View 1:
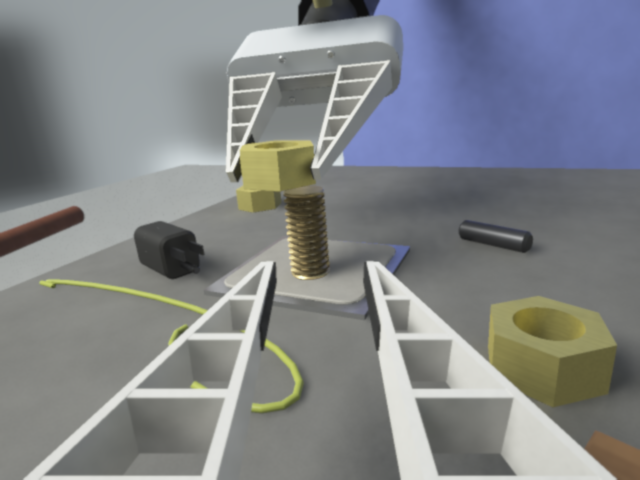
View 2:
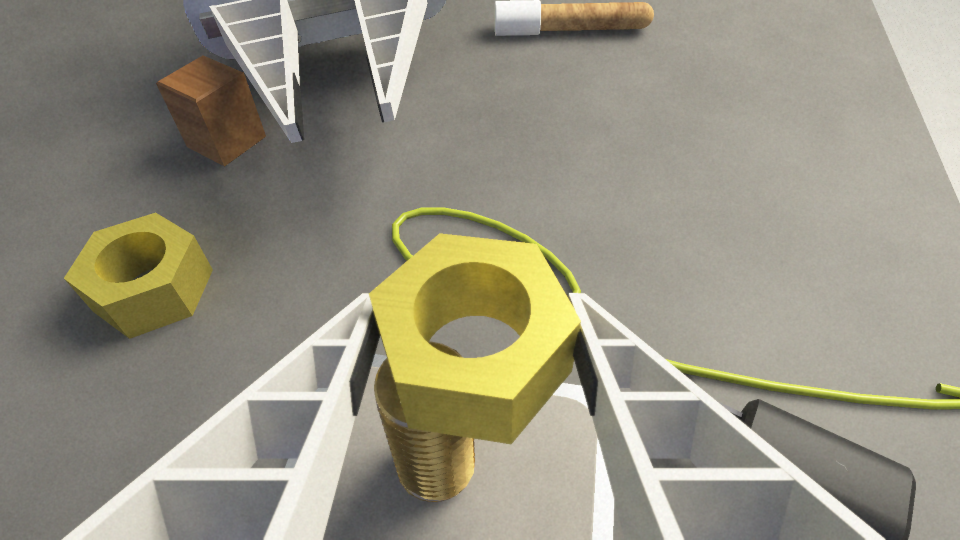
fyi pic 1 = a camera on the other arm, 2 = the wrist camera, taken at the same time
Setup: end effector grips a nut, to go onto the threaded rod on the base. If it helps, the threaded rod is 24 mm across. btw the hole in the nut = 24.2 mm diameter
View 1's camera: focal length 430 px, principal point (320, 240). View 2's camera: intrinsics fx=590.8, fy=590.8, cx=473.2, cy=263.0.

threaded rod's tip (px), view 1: (303, 189)
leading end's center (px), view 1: (279, 182)
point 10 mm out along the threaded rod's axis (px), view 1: (301, 172)
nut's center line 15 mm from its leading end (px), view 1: (277, 155)
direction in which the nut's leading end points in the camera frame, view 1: [0.05, 0.94, 0.34]
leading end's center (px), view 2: (475, 358)
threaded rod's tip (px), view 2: (422, 381)
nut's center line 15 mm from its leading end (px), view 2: (473, 321)
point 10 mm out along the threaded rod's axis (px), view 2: (419, 359)
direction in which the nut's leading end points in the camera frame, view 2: [0.04, 0.64, 0.76]
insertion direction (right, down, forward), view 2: [0.01, 0.64, 0.77]
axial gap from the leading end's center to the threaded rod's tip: 5.1 mm
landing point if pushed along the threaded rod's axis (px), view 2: (475, 369)
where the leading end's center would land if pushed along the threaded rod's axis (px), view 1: (280, 191)

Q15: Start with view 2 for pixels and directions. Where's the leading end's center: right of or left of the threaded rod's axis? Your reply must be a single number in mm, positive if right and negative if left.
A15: +12.7

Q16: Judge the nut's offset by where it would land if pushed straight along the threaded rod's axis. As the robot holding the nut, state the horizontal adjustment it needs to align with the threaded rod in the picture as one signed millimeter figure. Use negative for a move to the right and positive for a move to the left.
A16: +12.7 mm

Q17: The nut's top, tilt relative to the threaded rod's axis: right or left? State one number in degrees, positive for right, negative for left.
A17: -1

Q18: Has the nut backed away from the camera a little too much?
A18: Yes

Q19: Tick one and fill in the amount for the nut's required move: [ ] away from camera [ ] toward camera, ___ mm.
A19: Toward camera, 1.6 mm

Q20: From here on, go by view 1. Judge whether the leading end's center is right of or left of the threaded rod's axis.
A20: left

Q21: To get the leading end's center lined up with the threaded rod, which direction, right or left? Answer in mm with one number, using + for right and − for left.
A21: +12.8
